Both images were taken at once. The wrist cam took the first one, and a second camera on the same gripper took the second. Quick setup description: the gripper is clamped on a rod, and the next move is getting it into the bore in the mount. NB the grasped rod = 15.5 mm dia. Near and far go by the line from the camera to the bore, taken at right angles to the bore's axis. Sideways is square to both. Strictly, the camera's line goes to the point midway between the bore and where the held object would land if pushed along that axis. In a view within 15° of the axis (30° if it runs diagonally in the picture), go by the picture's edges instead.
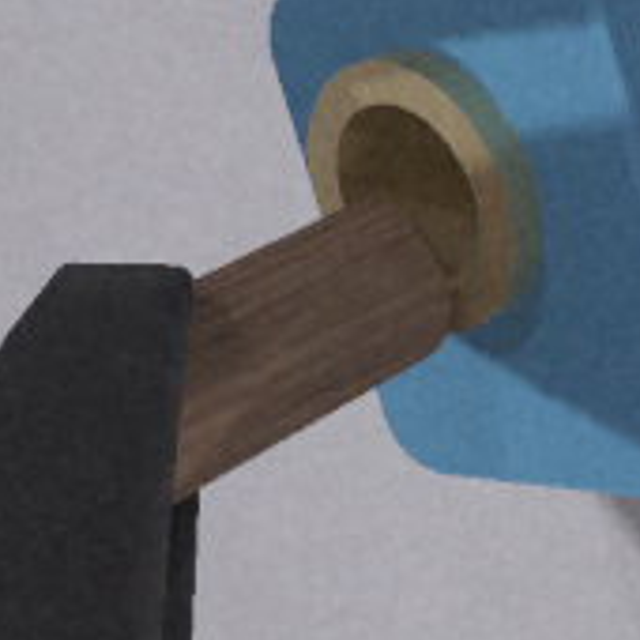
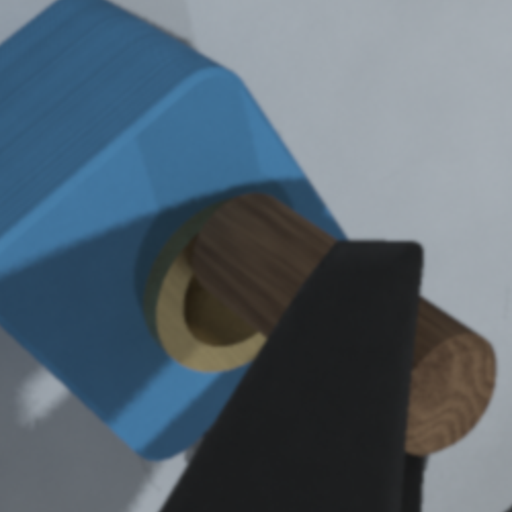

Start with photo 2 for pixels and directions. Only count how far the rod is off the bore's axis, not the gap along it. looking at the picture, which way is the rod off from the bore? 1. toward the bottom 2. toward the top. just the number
2
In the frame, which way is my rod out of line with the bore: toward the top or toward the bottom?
top
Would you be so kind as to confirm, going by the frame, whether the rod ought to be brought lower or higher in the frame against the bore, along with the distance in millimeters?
Lower, 5.1 mm
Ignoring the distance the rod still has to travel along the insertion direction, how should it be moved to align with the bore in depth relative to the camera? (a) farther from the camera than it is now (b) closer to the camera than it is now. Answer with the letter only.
a
